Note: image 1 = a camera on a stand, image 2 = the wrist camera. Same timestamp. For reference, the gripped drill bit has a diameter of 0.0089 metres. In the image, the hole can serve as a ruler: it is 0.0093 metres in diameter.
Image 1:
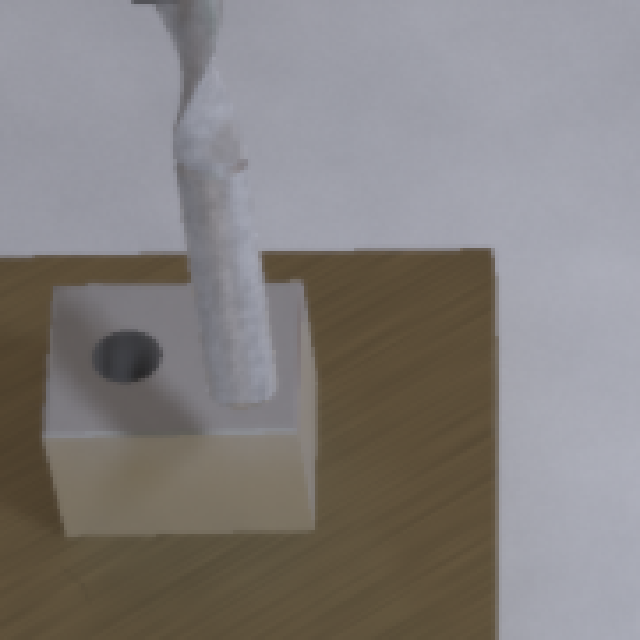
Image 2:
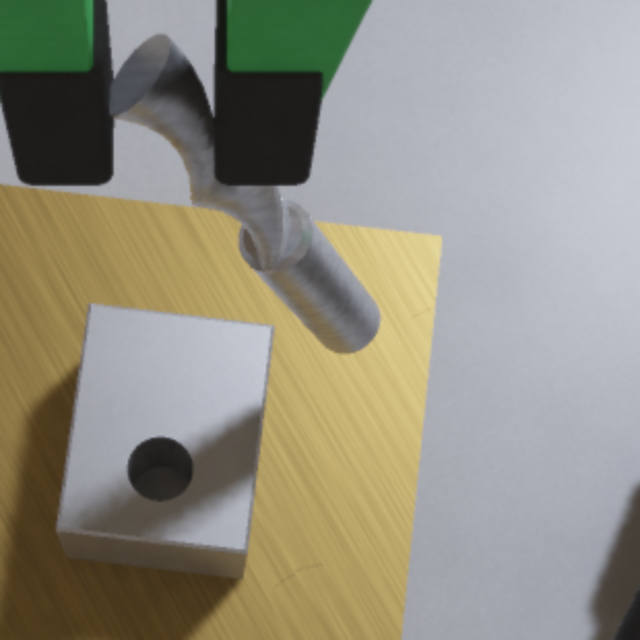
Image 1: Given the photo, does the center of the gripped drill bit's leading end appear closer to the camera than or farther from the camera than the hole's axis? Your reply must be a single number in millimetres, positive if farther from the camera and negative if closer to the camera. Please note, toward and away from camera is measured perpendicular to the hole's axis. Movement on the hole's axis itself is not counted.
-25.9

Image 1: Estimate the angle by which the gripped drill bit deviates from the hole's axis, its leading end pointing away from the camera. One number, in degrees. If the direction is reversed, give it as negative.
-20.3

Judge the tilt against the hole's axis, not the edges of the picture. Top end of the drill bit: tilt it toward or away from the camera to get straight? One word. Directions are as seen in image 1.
toward
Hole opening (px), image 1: (126, 356)
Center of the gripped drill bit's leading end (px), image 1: (243, 394)
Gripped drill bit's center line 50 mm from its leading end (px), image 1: (192, 32)
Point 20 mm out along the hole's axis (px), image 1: (106, 255)
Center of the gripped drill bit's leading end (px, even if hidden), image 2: (349, 323)
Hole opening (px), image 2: (160, 468)
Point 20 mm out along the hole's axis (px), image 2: (157, 433)
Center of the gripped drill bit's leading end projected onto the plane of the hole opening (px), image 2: (337, 364)
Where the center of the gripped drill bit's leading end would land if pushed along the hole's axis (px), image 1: (259, 486)
